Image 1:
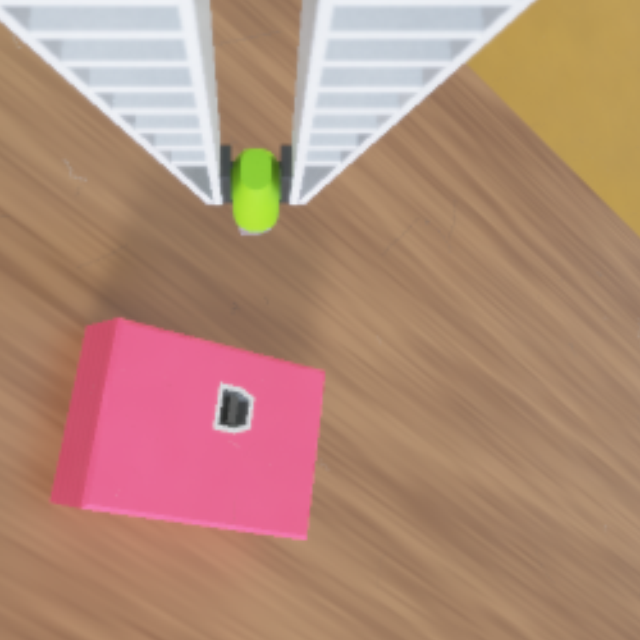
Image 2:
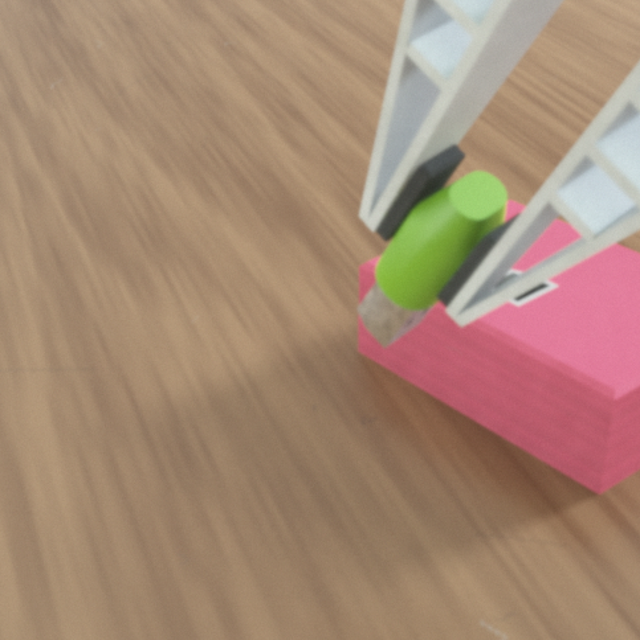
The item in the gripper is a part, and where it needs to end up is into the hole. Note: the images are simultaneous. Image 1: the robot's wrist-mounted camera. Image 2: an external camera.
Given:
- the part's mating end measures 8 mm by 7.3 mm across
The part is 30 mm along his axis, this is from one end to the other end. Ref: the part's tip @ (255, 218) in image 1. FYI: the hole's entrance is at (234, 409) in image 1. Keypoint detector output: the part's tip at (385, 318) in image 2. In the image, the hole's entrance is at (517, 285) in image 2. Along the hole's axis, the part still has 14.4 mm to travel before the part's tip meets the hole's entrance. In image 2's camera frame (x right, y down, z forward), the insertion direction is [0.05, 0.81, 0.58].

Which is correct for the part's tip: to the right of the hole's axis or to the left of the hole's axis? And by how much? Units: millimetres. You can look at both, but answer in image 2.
20.7 mm left

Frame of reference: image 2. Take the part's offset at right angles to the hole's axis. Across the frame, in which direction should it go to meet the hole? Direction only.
right
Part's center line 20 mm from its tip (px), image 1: (256, 188)
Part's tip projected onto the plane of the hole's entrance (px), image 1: (224, 230)
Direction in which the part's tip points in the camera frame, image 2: [-0.28, 0.44, 0.85]

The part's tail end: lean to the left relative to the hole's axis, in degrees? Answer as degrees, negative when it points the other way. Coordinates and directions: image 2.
-23

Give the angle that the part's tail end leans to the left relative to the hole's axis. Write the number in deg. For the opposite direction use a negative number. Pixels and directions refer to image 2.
-23
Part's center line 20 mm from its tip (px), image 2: (442, 242)

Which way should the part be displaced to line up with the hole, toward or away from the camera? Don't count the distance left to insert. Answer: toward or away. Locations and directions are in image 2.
away

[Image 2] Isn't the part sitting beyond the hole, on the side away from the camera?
No

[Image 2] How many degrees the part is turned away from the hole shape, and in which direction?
8° counterclockwise

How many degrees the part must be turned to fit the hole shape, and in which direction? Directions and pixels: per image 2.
8° clockwise
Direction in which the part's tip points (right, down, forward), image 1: [0.00, 0.34, 0.94]

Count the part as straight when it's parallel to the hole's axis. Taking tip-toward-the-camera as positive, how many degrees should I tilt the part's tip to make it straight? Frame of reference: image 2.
24 degrees
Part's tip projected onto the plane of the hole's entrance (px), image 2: (383, 398)

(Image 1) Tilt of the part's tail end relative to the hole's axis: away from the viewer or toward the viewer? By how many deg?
31 degrees toward

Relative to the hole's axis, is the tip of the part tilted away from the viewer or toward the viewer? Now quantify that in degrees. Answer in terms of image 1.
31 degrees away
